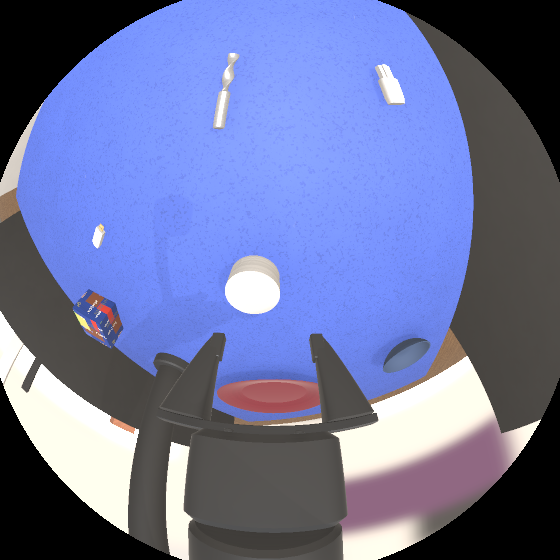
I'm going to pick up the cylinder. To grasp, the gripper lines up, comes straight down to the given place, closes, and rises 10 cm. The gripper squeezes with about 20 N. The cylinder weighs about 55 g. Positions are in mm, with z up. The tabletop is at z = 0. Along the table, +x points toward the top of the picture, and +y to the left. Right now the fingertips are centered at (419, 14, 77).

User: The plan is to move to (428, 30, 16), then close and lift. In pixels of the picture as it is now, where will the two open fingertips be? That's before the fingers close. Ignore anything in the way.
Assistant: (221, 279) and (285, 279)

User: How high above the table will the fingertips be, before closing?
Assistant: 16 mm

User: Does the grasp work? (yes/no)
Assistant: yes
